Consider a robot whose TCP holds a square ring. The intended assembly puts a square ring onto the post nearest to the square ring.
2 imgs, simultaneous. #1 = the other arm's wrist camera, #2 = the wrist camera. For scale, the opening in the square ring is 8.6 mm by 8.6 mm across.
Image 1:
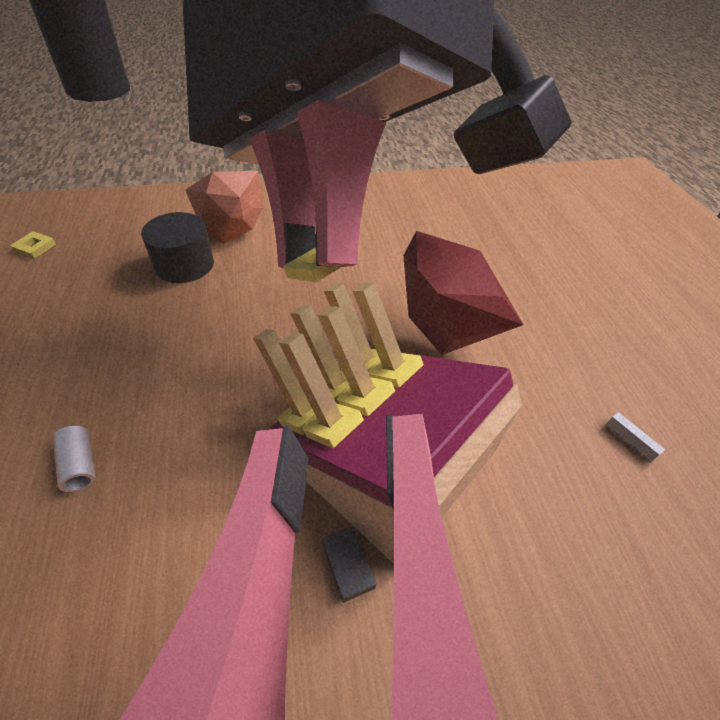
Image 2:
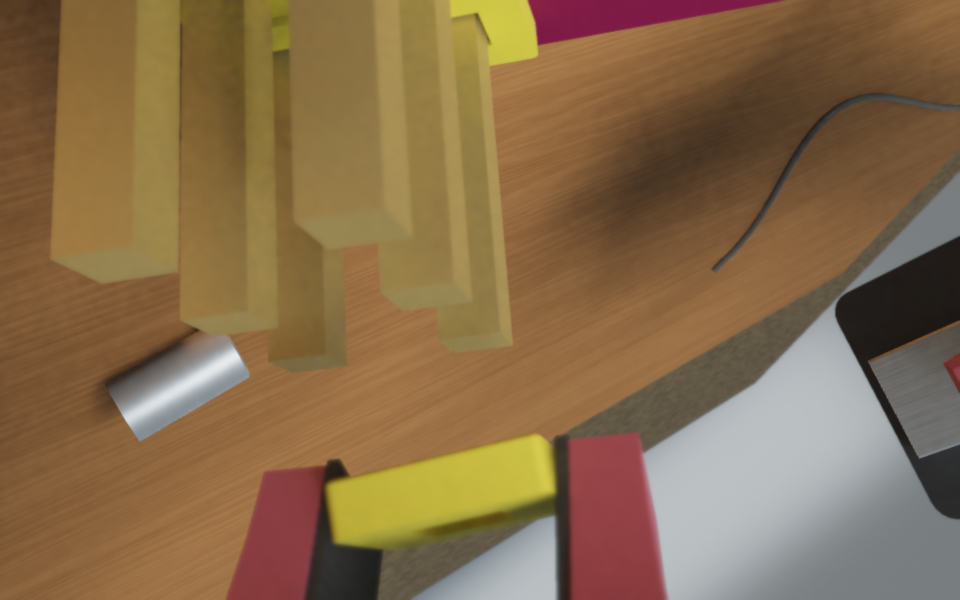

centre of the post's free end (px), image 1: (328, 311)
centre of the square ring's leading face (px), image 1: (318, 269)
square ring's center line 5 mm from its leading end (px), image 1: (315, 258)
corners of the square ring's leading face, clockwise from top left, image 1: (286, 278), (321, 257), (352, 260), (316, 283)
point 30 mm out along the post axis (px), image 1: (299, 244)
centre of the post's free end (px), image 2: (427, 297)
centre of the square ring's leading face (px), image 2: (456, 470)
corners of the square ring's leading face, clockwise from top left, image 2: (321, 482), (538, 430), (571, 459), (390, 502)
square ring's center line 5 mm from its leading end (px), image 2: (466, 523)
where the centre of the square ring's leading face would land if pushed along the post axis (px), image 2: (443, 288)
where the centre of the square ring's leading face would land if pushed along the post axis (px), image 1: (335, 308)

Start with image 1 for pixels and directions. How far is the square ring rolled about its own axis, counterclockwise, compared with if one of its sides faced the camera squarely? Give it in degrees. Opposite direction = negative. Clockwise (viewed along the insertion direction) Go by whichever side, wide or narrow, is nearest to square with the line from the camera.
35

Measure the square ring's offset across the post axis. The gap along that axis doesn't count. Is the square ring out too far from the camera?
No

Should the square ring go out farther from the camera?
Yes

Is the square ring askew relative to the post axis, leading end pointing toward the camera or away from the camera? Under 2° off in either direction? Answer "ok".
away

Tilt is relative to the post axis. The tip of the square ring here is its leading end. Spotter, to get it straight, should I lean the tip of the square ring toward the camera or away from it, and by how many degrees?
Toward the camera, 6°

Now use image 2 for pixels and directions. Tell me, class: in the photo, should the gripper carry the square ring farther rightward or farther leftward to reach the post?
It should carry it farther leftward.
